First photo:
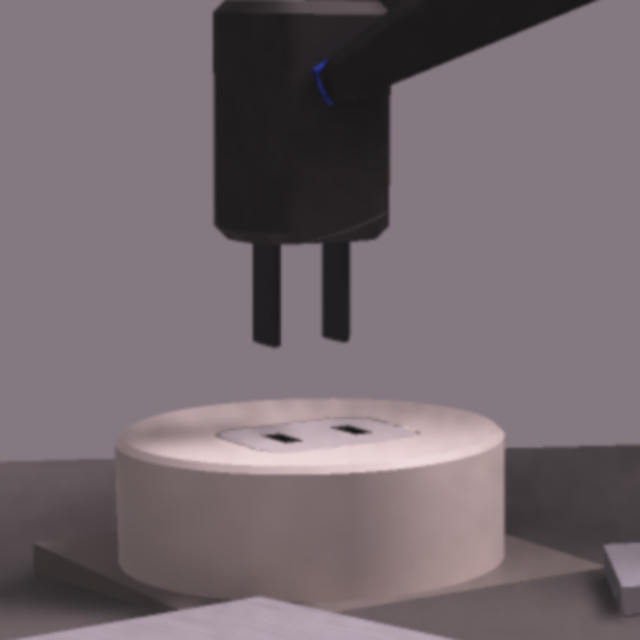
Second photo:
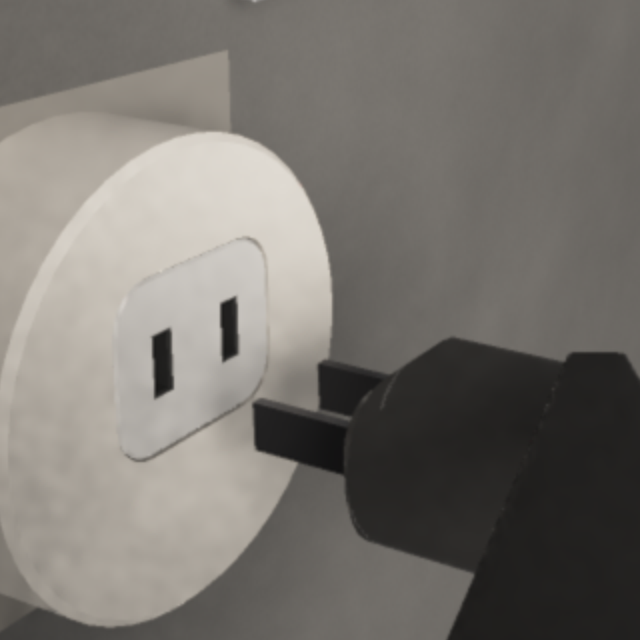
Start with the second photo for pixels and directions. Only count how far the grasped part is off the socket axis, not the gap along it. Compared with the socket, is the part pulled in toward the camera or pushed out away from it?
Pushed out

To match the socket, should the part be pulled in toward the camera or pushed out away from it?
Pulled in

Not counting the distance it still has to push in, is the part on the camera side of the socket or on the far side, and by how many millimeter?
On the far side, 2.2 mm.

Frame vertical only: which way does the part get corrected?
Toward the top
